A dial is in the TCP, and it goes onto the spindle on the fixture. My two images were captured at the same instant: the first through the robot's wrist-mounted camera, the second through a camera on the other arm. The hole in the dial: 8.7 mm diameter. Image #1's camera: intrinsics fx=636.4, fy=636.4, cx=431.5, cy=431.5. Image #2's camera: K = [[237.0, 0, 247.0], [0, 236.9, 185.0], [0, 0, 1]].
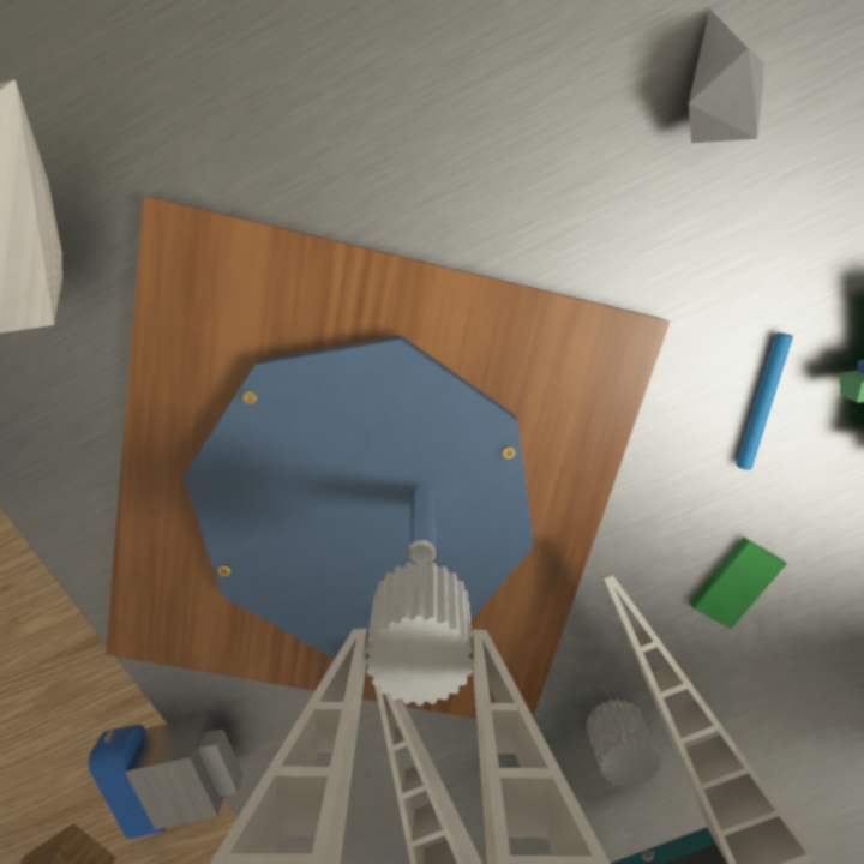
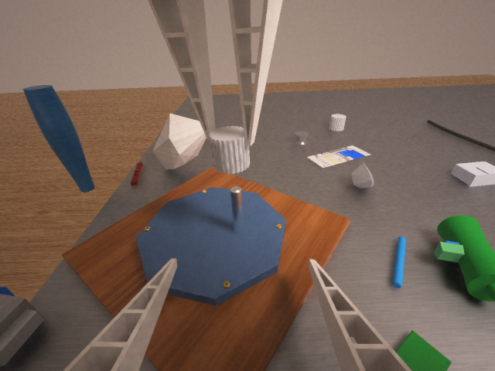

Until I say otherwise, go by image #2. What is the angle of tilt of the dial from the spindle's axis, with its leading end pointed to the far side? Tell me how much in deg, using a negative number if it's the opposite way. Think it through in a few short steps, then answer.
If it were straight, the dial would be seen about 61° from end-on
It's seen about 61° from end-on
Its rear end leans 61 - 61 = 0°
So: 0
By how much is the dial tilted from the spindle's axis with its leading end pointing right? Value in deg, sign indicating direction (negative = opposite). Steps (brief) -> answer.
Leading end at [232, 164]
20 mm back along its center line: [228, 137]
If it were straight, that would be at [229, 137]
The difference has a component of 1.0 px left
At about 1.56 px/mm, that's 1.0 / 1.56 = 0.6 mm
Its rear end leans asin(0.6 / 20) = 2° that way, so its leading end points right
So: 2
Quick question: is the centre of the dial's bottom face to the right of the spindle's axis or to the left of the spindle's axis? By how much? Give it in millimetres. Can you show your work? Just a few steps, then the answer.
Leading end at [232, 164], spindle at [235, 188]
Gap along the axis ≈ 21.3 mm
Pushed straight on, it lands at [233, 189]
Its miss has a component of 1.7 px left
Scale that way ≈ 1.35 px/mm
Offset = 1.7 / 1.35 = 1.3 mm
So: Left, 1.3 mm
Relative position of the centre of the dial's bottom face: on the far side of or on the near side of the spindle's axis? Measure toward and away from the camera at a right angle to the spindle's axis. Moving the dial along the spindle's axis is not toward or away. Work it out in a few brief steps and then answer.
Image #2: leading end at [232, 164], spindle at [235, 188]
Image #1: leading end at [421, 602], spindle at [421, 554]
Let g be the gap along the axis, d the offset away from image #2's camera, and s the offset to the right in image #2
s ≈ -1.3 mm
In image #2 it looks 16.5 mm out along the axis: 0.83 g + 0.56 d = 16.5
In image #1 it looks 12.3 mm out along the axis: 0.49 g - 0.76 d - 0.42 s = 12.3
Solving: g = 21.1 mm, d = -1.8 mm
So: Near side
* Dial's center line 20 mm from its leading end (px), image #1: [419, 653]
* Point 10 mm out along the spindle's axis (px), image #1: [421, 572]
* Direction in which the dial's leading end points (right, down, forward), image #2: [0.06, 0.82, 0.57]
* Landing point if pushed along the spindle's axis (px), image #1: [421, 561]
